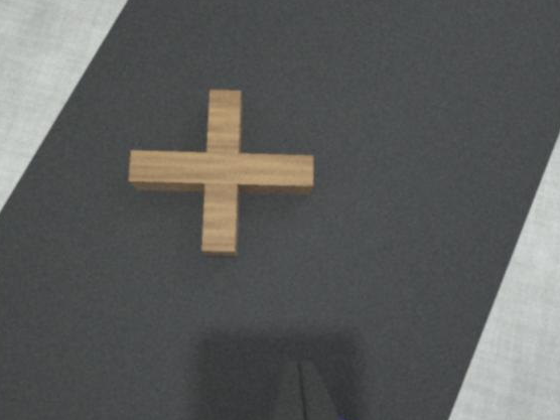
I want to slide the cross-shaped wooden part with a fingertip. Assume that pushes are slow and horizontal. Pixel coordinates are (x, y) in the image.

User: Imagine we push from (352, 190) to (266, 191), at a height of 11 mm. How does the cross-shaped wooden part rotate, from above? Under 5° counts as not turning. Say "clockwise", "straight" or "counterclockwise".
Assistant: clockwise
